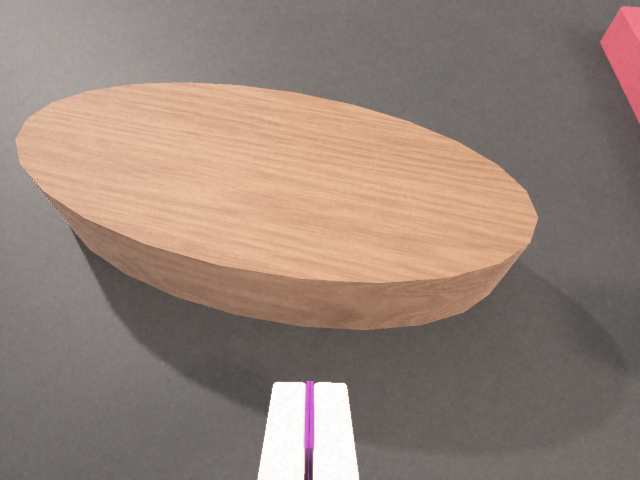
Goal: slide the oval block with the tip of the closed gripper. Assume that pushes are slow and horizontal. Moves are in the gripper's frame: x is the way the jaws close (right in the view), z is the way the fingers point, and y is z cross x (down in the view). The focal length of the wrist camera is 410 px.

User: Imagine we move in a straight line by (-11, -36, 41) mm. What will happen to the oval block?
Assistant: It slides along with almost no turn.

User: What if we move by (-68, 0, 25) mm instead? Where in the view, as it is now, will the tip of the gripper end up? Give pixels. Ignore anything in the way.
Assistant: (116, 357)

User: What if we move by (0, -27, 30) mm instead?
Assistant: (311, 284)

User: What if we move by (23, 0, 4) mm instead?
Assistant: (385, 398)

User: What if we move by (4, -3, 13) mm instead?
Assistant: (322, 370)
